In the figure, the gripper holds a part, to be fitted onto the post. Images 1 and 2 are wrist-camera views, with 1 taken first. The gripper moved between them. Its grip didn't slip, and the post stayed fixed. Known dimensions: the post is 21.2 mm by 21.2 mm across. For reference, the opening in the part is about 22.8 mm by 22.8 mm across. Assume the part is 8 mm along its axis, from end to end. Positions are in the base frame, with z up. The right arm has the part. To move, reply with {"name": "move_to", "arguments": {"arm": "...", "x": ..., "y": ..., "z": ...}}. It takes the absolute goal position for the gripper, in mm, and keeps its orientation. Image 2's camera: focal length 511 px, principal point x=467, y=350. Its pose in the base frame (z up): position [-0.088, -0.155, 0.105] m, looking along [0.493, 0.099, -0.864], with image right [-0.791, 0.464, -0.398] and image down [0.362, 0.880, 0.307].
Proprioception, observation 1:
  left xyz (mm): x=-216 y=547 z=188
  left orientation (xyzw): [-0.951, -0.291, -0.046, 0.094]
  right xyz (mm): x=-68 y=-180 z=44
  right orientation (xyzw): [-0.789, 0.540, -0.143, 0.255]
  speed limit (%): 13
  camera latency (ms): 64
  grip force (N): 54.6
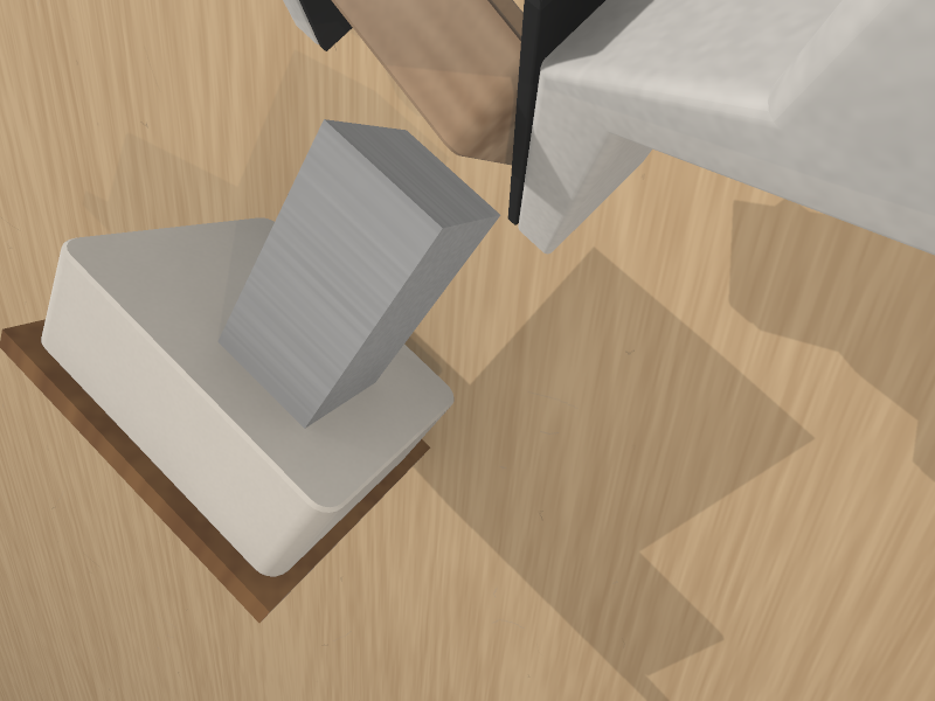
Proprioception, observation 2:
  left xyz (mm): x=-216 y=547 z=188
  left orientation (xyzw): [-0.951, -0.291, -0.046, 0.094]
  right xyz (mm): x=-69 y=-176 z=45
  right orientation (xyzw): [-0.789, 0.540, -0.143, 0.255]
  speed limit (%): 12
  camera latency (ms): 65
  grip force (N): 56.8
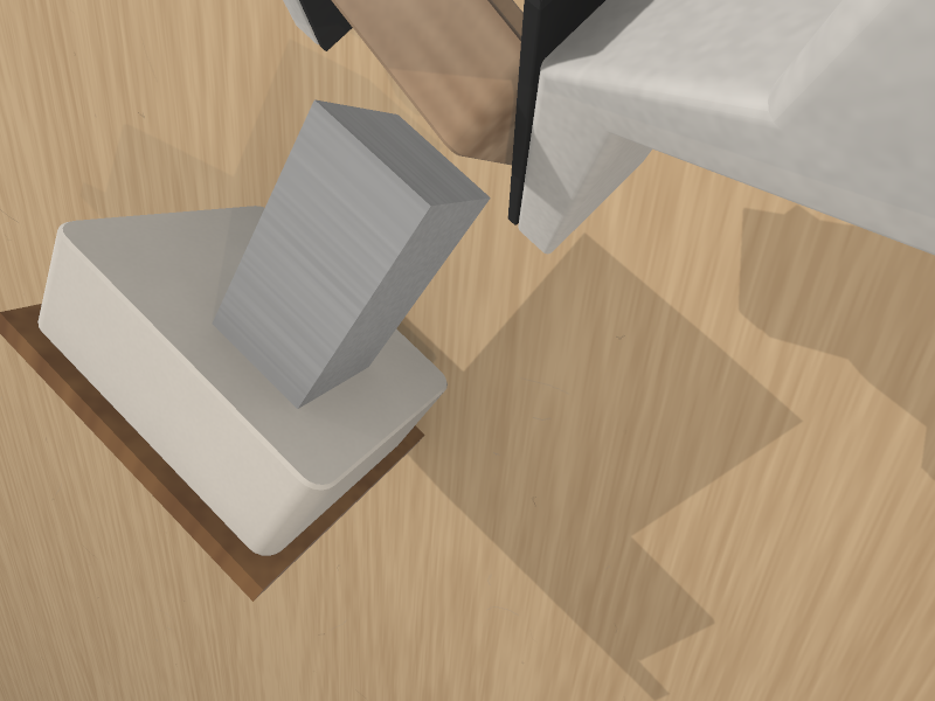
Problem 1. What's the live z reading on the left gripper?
188

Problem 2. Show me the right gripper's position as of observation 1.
x=-68 y=-180 z=44
